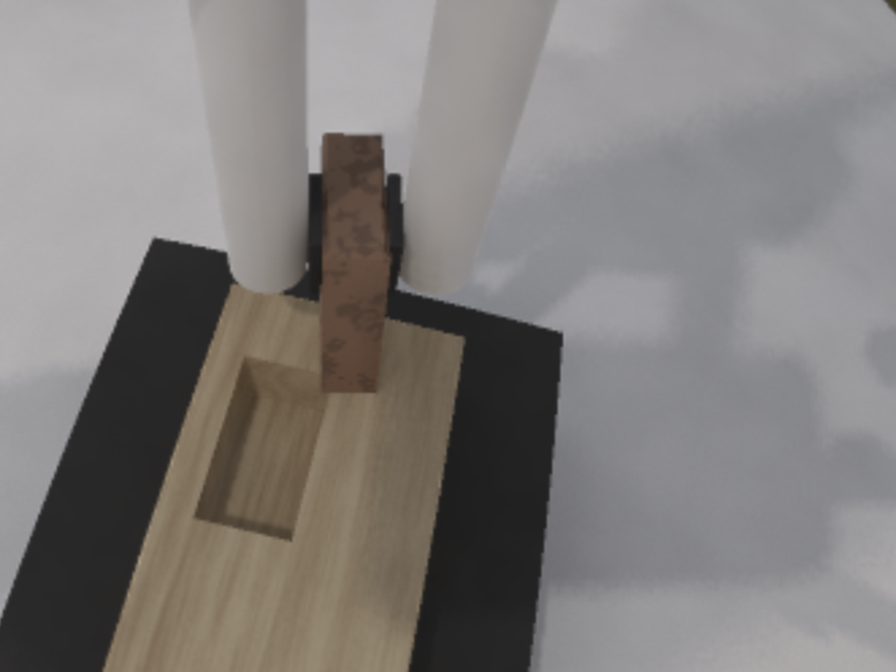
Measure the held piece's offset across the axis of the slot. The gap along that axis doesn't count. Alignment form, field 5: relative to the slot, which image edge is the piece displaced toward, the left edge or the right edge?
Right edge

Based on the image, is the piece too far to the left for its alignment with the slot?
No

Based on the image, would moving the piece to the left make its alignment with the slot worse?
No

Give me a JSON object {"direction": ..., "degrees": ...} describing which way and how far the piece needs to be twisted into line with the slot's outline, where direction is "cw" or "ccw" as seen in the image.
{"direction": "cw", "degrees": 12}

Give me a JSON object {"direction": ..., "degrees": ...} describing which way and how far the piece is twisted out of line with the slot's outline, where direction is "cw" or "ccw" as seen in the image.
{"direction": "ccw", "degrees": 12}

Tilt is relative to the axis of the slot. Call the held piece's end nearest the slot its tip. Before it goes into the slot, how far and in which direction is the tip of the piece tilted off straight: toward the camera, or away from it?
3° away from the camera

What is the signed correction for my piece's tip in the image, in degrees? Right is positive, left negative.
-5°

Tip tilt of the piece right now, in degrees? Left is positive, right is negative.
-5°

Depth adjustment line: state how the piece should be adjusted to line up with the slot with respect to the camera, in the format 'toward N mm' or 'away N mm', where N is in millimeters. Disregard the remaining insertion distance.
toward 22.5 mm
